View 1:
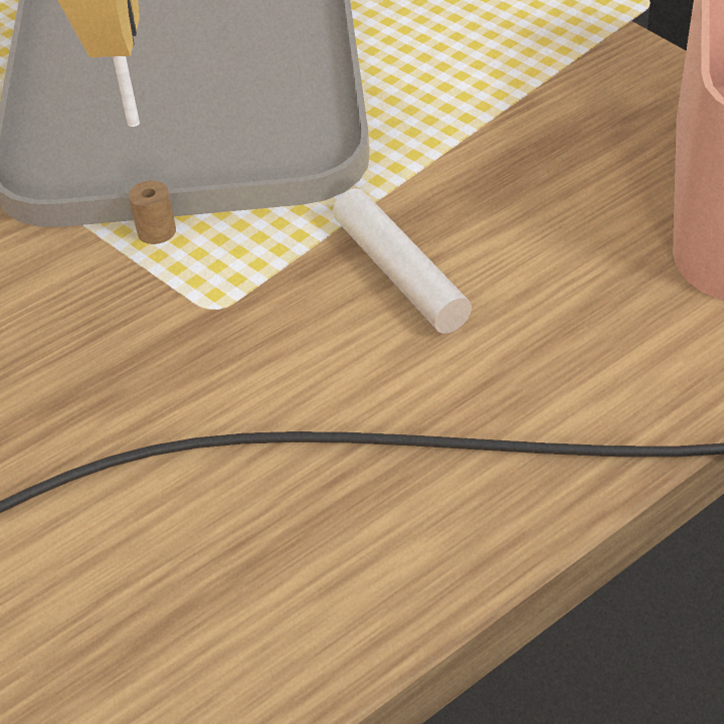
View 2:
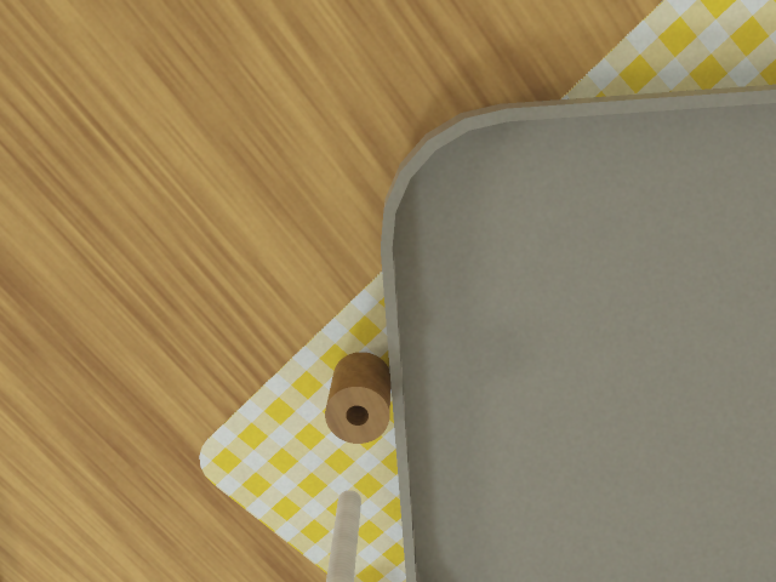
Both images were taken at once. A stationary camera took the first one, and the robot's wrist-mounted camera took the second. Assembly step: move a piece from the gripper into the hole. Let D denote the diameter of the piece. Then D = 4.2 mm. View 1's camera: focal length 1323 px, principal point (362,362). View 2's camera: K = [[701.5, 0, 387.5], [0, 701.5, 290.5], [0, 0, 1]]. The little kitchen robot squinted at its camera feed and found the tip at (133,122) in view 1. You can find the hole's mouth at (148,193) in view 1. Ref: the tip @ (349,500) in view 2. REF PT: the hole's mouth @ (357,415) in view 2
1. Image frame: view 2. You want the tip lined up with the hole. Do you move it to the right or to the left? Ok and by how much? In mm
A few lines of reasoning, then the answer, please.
Tip at (349,500), hole at (357,415)
Gap along the axis ≈ 30.0 mm
Pushed straight in, it lands at (360,415)
Its miss has a component of 2.7 px to the right
Scale that way ≈ 4.58 px/mm
Offset = 2.7 / 4.58 = 0.6 mm
So: left, 0.6 mm
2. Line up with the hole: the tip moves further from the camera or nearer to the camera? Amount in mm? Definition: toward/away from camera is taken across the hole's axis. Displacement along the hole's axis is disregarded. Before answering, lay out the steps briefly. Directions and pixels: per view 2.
View 2: tip at (349,500), hole at (357,415)
View 1: tip at (133,122), hole at (148,193)
Let g be the gap along the axis, d the offset away from view 2's camera, and s the offset to the right in view 2
s ≈ 0.6 mm
In view 2 it looks 14.9 mm out along the axis: 0.5 g + 0.87 d = 14.9
In view 1 it looks 24.0 mm out along the axis: 0.79 g - 0.22 d + 0.58 s = 24.0
Solving: g = 29.9 mm, d = -0.1 mm
So: further, 0.1 mm
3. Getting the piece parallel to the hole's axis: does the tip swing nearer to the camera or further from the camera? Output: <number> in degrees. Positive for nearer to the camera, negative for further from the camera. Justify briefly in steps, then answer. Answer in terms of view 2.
Tip at (349,500)
10 mm back along its center line: (345,537)
If it were straight, that would be at (345,537)
The difference has a component of 0.0 px further from the camera
At about 4.99 px/mm, that's 0.0 / 4.99 = 0.0 mm
Its rear end leans asin(0.0 / 10) = 0° that way
So: 0
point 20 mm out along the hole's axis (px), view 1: (138,147)
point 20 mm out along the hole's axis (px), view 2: (350,468)
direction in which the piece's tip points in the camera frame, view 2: [0.02, -0.34, 0.94]
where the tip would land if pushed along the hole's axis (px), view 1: (148,192)
